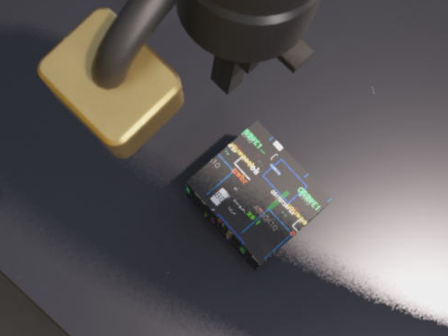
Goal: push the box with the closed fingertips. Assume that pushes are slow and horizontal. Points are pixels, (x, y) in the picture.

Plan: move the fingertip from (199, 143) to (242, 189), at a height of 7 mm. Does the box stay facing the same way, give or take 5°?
Yes.
